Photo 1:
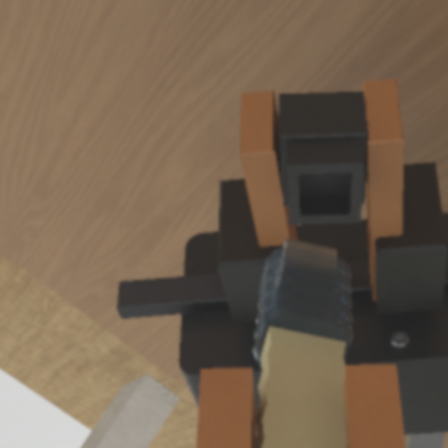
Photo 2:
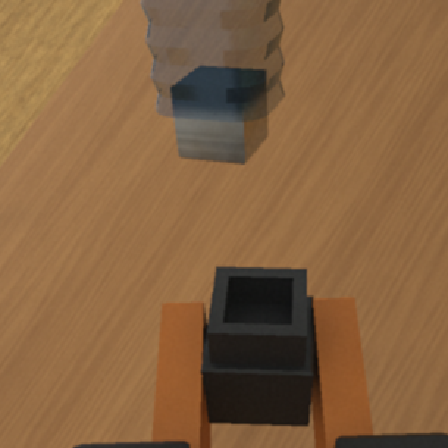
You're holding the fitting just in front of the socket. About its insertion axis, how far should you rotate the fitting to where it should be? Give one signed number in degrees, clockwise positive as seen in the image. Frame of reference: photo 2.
-16°
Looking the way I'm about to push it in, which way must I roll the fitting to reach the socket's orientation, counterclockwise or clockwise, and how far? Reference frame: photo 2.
Counterclockwise, 16°.
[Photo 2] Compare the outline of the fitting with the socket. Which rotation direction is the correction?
Counterclockwise
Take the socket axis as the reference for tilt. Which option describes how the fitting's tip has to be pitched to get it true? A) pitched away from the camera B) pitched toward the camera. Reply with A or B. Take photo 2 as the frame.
A
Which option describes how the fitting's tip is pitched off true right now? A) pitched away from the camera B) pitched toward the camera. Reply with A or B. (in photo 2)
B
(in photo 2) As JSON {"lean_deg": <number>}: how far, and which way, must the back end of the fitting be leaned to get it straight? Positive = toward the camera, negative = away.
{"lean_deg": 10}
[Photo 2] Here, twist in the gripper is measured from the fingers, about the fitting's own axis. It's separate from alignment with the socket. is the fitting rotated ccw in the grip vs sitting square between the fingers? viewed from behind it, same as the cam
no
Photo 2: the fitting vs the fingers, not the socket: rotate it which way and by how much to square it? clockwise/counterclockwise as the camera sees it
counterclockwise, 15°
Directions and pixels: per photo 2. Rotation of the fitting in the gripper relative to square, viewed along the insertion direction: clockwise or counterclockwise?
Clockwise
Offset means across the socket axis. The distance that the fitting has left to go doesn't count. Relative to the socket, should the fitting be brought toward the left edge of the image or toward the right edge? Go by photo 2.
It should be brought toward the right edge.
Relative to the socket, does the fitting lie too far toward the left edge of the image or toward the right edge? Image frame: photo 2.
It lies too far toward the left edge.
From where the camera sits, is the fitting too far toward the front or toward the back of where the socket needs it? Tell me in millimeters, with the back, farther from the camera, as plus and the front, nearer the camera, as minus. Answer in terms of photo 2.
+5 mm
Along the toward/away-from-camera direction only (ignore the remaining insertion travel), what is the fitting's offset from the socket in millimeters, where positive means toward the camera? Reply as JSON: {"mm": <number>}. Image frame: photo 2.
{"mm": -5}
